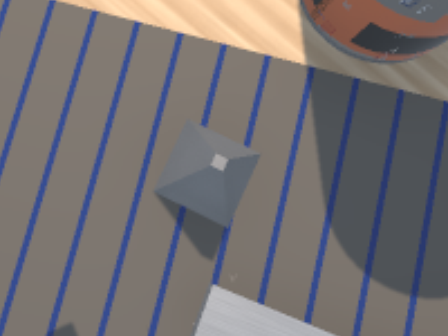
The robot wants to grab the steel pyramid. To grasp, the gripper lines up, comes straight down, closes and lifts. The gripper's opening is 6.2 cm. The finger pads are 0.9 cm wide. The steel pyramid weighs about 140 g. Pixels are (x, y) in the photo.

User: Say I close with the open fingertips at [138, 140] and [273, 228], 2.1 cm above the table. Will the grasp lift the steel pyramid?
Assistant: Yes.
